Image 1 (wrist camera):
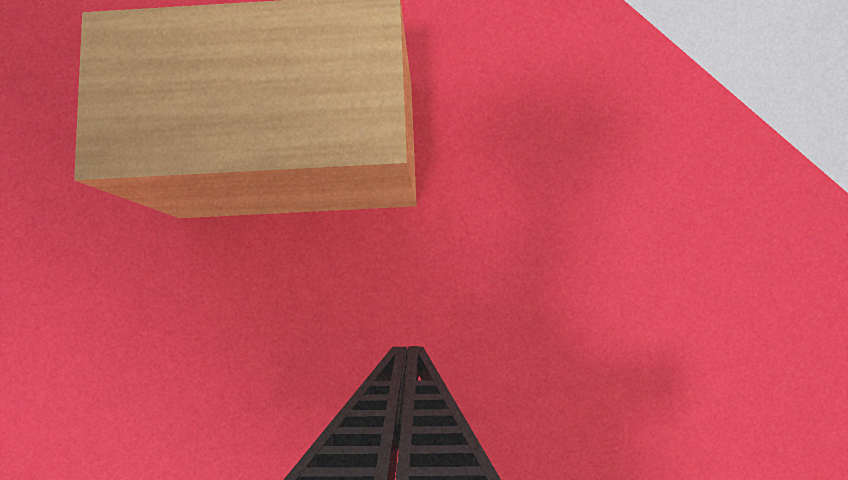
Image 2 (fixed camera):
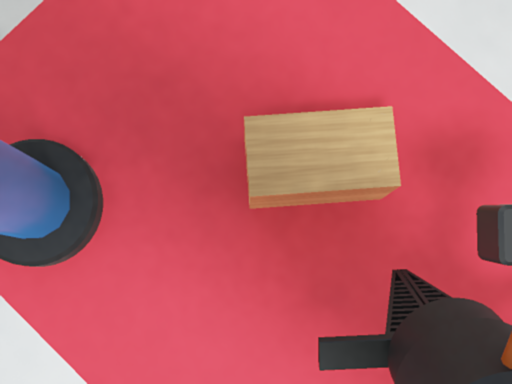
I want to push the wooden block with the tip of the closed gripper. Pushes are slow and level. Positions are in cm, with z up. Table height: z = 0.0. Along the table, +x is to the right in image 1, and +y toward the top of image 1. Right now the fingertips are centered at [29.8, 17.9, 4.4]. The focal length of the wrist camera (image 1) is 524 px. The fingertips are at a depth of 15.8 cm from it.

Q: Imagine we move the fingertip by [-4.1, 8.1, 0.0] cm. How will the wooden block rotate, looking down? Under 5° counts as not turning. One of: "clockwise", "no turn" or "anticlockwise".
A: anticlockwise

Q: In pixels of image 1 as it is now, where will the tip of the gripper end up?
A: [282, 102]

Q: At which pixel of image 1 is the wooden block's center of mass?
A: [272, 122]
